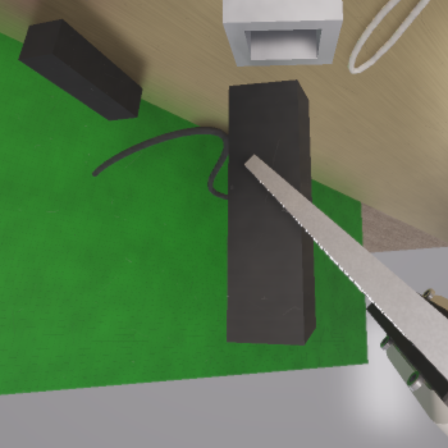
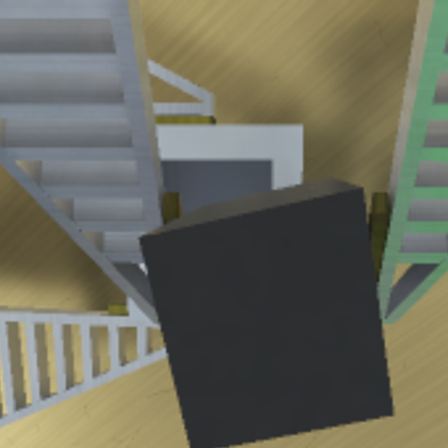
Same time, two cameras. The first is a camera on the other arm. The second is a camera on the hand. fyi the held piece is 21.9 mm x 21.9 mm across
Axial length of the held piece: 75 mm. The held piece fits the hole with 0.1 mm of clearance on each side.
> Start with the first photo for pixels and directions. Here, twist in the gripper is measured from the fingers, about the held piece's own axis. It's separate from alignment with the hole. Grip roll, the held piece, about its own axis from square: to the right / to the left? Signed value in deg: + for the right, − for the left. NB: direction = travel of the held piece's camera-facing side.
-12
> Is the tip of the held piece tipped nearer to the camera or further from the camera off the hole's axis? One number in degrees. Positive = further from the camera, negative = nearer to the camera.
0
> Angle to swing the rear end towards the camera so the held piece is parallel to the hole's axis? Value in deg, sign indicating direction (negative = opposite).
0
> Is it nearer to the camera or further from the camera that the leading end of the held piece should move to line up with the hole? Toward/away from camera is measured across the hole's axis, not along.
Nearer
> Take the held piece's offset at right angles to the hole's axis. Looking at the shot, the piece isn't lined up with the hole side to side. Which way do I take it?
Right
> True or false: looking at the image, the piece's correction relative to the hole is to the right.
True
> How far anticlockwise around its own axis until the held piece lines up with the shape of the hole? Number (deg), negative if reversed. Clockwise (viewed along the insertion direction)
-12
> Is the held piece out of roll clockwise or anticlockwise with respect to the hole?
Anticlockwise
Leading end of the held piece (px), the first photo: (271, 93)
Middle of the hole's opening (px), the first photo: (283, 45)
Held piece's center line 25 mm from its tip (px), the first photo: (272, 167)
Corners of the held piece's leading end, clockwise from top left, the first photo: (228, 85), (297, 79), (308, 99), (249, 104)
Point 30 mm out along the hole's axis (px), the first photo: (285, 140)
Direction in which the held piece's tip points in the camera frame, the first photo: [-0.02, -0.98, 0.21]
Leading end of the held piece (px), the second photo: (278, 259)
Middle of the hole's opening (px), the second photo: (212, 226)
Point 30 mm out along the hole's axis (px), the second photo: (197, 239)
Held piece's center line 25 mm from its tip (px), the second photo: (277, 275)
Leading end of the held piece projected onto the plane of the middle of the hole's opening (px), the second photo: (279, 253)
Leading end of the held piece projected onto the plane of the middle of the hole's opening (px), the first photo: (270, 61)
